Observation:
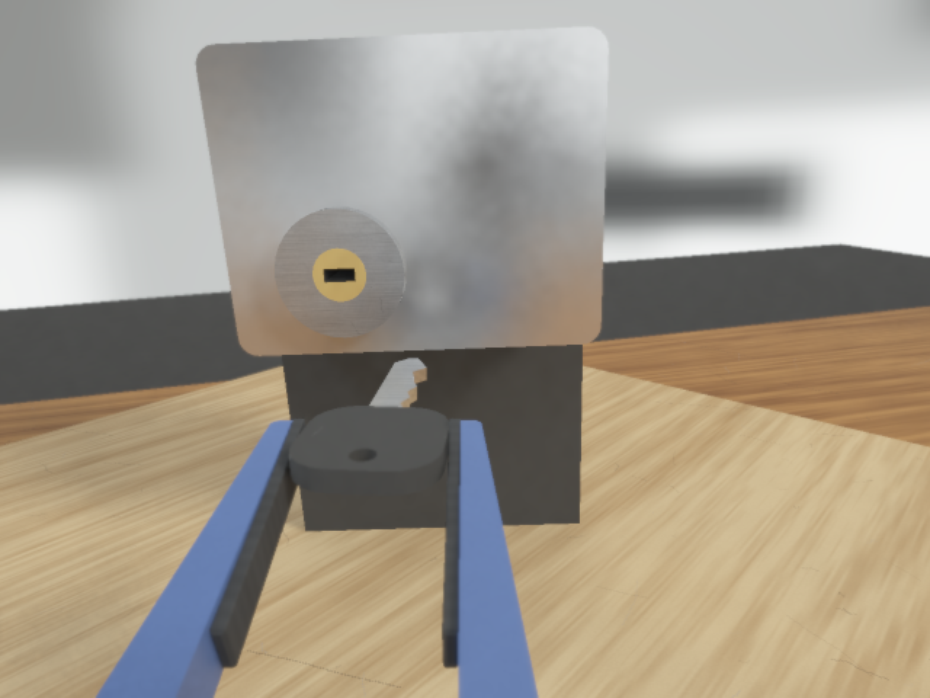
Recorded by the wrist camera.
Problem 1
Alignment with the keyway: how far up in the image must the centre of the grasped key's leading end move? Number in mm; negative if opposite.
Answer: +15.2
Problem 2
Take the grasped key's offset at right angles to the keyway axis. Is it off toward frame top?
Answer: No
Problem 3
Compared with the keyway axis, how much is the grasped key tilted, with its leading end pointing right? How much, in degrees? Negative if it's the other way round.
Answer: +4
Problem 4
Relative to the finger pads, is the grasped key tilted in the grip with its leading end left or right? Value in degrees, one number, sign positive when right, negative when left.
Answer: +4
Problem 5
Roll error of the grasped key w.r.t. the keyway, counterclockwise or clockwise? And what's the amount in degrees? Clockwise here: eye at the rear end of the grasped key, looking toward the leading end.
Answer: 2° clockwise
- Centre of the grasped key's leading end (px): (413, 364)
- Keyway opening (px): (339, 275)
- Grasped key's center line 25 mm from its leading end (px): (391, 409)
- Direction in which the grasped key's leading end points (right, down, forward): [0.07, -0.29, 0.95]
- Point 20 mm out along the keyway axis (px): (319, 292)
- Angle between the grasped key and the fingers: 15°
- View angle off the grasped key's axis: 20°
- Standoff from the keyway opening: 22.4 mm
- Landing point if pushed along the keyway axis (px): (422, 335)
